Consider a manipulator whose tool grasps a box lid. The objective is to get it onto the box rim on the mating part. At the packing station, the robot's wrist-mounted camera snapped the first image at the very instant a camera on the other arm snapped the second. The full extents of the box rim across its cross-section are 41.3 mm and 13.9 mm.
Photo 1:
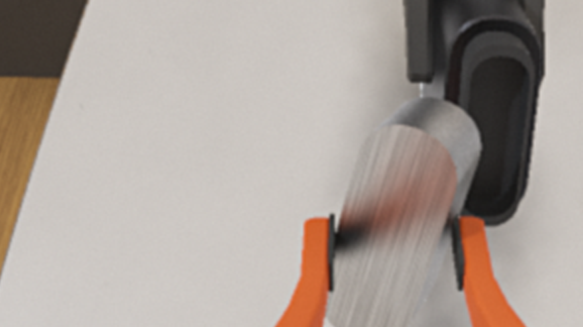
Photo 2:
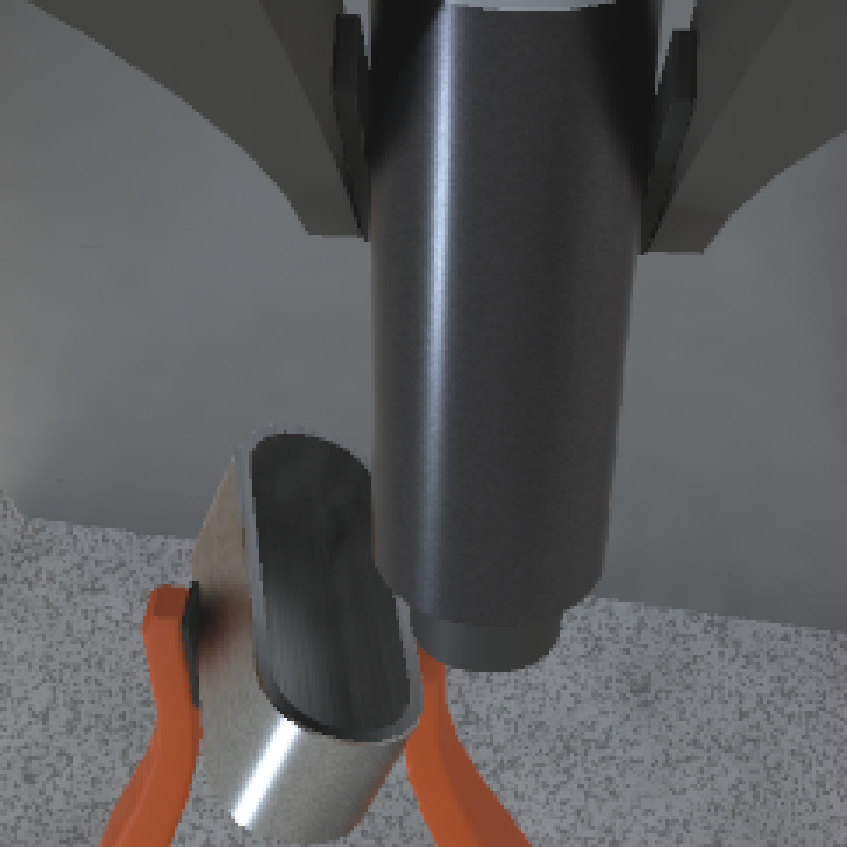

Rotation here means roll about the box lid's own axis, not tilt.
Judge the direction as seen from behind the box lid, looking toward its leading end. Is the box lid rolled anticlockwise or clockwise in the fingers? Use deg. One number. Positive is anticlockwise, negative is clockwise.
-15.1

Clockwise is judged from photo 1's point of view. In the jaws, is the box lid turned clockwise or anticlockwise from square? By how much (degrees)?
clockwise, 15.1°

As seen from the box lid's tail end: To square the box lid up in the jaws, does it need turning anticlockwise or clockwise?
anticlockwise
